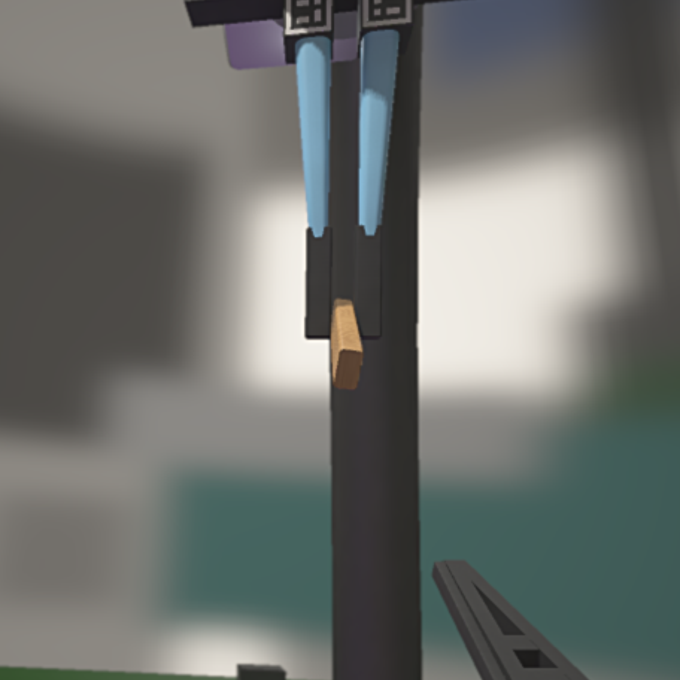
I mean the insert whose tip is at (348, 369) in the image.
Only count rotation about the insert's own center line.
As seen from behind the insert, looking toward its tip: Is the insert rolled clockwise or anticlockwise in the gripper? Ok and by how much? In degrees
8° anticlockwise
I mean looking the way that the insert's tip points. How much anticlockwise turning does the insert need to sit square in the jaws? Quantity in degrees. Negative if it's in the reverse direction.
-8
